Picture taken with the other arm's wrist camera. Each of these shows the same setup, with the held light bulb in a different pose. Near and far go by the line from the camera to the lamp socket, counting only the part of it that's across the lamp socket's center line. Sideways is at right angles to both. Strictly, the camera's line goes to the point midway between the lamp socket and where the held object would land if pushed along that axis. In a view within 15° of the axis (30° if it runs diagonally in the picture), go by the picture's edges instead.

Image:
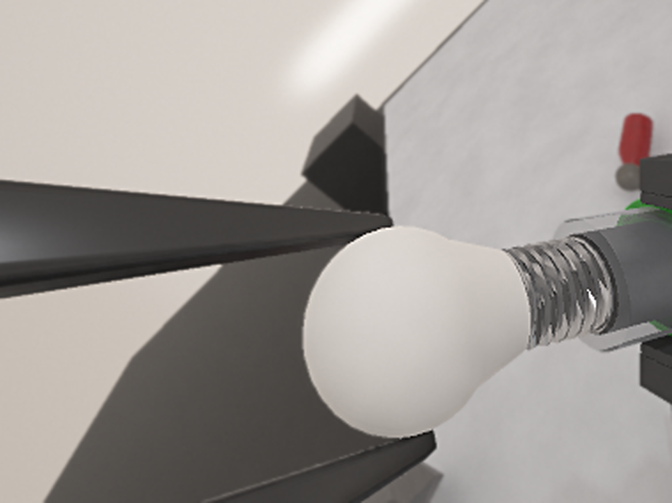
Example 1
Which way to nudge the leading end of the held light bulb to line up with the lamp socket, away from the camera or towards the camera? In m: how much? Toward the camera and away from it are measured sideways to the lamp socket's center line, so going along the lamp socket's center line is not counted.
Away, 0.0001 m
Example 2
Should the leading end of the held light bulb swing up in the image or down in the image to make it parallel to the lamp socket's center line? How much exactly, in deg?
0 degrees
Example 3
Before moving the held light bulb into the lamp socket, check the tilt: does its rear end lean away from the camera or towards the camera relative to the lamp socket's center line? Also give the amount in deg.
0 degrees
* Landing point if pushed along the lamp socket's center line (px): (585, 282)

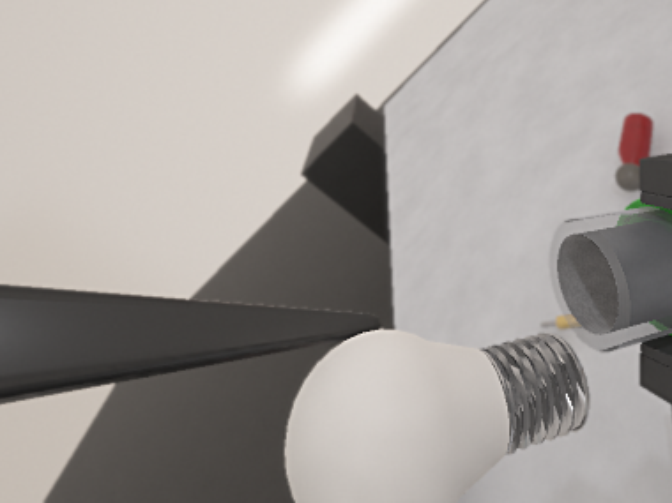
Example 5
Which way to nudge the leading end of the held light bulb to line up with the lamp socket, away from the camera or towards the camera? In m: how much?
Towards, 0.0107 m
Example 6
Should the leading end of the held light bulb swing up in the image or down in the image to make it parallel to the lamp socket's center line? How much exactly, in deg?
Up, 1 degree
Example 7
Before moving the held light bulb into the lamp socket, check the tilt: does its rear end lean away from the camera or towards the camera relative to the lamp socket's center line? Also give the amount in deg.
Towards, 3 degrees
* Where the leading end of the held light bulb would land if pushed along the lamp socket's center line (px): (575, 374)

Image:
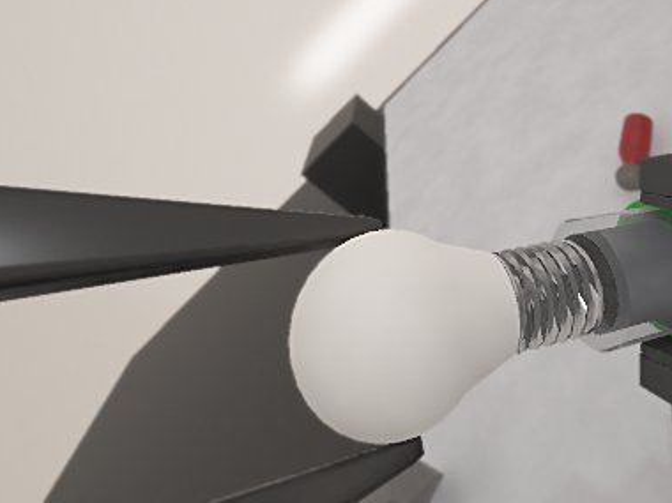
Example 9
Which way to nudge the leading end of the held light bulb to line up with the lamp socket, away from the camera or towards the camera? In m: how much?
0.0000 m
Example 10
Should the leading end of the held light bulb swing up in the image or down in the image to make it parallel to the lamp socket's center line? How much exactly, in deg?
0 degrees
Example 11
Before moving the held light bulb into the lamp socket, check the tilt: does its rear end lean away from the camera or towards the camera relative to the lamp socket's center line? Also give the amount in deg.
0 degrees
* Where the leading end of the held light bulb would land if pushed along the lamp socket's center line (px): (585, 283)

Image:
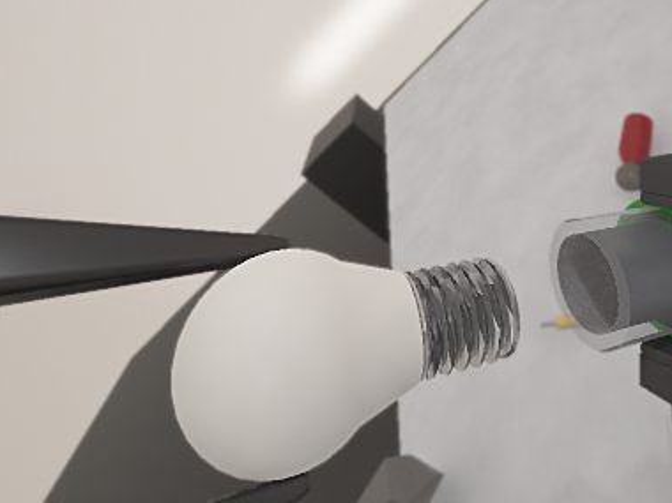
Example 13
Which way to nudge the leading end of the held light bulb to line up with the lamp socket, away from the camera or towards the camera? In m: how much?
Towards, 0.0019 m
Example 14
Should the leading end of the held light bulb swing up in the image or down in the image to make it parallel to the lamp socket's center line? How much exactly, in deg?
0 degrees
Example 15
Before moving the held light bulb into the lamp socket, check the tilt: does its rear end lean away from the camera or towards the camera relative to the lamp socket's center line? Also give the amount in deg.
0 degrees
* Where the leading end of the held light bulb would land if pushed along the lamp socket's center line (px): (579, 286)

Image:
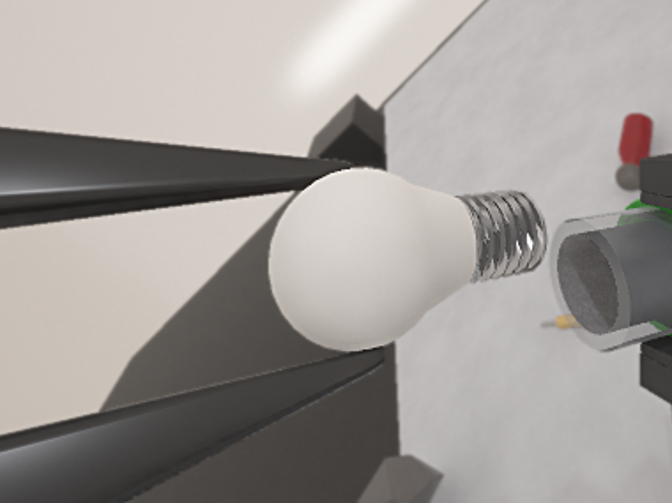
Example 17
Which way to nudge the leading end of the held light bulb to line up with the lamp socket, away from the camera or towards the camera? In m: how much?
Towards, 0.0088 m
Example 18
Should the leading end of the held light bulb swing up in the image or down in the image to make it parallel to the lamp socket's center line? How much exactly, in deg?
0 degrees
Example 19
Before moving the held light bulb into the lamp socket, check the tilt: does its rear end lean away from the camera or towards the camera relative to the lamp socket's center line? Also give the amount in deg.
Towards, 8 degrees
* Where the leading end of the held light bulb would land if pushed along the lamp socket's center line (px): (540, 226)

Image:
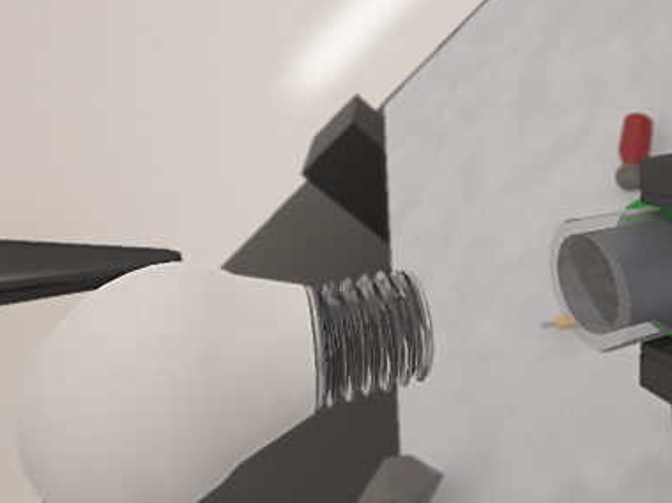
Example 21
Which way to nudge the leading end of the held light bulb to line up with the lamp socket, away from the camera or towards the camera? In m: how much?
0.0000 m
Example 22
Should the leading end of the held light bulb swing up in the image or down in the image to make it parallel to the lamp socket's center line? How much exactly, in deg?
0 degrees
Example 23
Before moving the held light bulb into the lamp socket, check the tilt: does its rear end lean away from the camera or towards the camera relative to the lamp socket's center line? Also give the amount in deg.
0 degrees
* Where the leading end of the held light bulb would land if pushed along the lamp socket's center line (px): (585, 282)
